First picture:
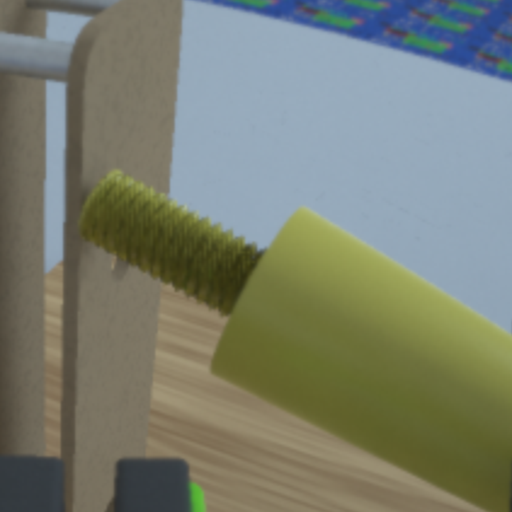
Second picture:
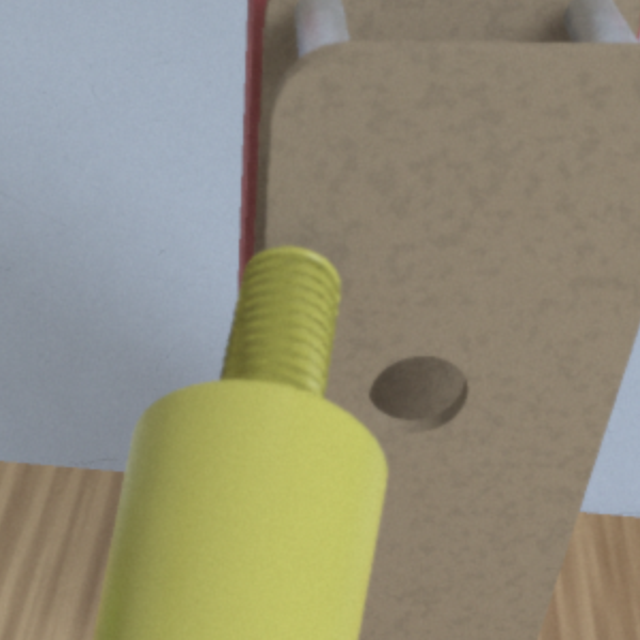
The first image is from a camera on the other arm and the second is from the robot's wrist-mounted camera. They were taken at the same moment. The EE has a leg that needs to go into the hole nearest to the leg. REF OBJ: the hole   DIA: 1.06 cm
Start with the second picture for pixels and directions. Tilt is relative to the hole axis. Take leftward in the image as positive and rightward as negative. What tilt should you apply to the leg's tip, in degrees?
12°

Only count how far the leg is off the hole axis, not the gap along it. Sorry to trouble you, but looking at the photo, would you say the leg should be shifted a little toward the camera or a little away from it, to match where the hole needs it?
away

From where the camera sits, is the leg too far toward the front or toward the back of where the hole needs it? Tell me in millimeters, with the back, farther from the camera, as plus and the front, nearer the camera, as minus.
-18 mm

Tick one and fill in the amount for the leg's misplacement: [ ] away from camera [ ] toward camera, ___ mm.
Toward camera, 18 mm

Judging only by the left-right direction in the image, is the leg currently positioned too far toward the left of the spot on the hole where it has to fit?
Yes

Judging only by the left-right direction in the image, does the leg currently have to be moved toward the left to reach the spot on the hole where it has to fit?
No

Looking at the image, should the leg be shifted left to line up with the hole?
No

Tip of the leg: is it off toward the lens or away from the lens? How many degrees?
Toward the lens, 10°
